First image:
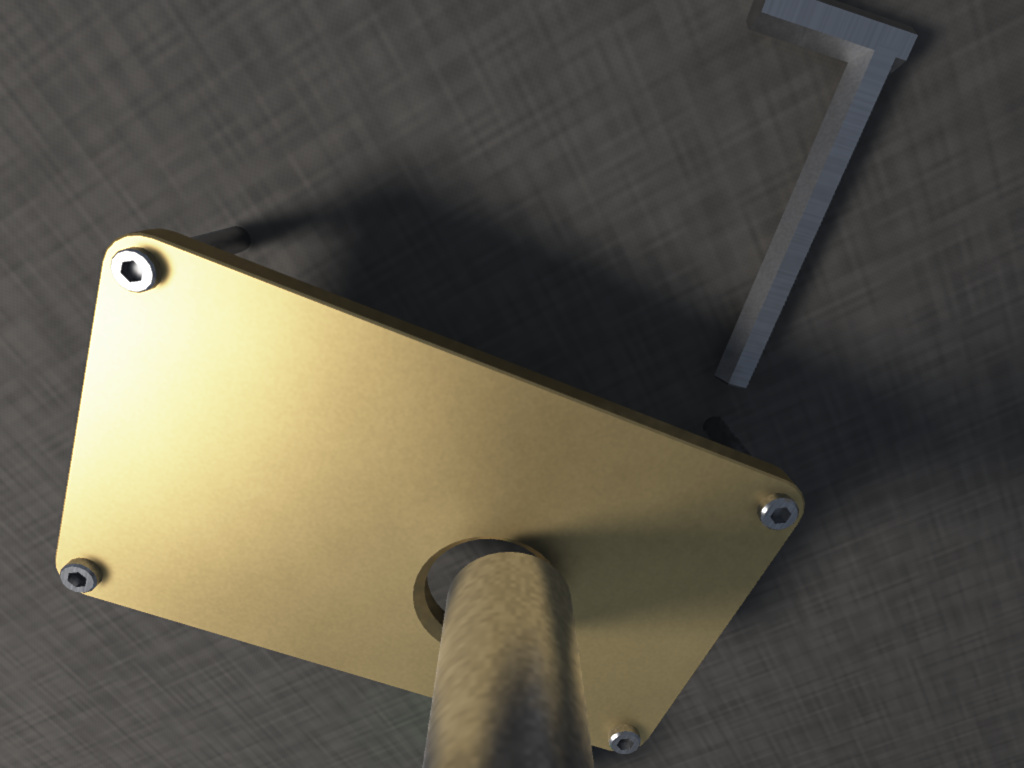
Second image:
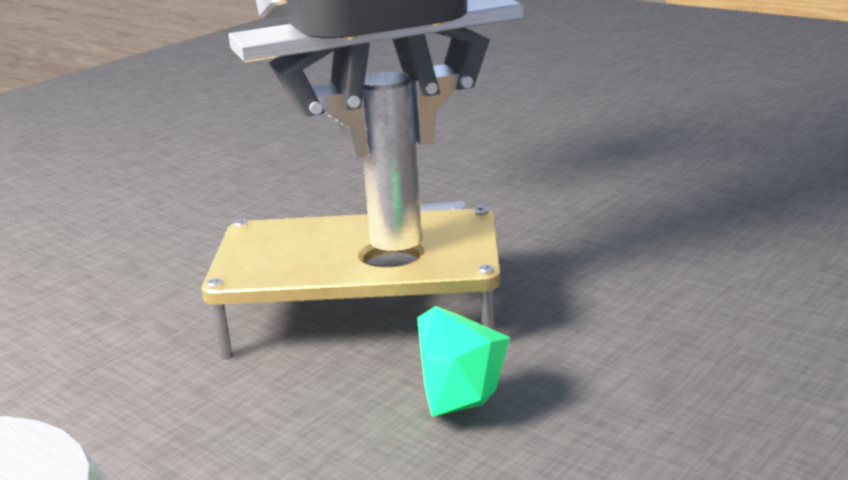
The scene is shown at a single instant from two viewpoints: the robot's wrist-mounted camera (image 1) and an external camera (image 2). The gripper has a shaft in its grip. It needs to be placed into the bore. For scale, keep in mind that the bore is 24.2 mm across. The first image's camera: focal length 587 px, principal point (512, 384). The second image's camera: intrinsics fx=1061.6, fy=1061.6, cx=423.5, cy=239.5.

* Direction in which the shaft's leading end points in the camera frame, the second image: [0.06, 0.91, 0.42]
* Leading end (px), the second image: (396, 242)
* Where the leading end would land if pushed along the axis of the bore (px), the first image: (509, 587)
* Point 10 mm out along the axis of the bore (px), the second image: (389, 231)
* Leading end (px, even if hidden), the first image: (509, 597)
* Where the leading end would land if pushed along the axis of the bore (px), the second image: (397, 248)

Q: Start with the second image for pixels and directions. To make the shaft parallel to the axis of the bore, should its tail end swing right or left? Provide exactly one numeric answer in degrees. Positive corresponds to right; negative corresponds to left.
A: 0
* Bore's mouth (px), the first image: (488, 599)
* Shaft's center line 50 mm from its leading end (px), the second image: (387, 129)
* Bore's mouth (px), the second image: (391, 252)

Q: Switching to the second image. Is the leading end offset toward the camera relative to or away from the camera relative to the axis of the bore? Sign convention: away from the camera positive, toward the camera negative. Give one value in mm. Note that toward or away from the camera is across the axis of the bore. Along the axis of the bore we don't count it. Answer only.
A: 4

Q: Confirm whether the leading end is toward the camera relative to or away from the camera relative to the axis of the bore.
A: Away

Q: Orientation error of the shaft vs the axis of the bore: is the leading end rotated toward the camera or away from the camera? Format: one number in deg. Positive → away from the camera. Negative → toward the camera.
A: 0

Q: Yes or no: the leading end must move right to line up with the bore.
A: No

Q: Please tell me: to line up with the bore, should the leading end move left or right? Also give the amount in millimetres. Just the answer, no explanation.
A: Left, 3 mm
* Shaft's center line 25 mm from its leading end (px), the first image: (508, 723)
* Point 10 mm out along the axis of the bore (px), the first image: (486, 641)
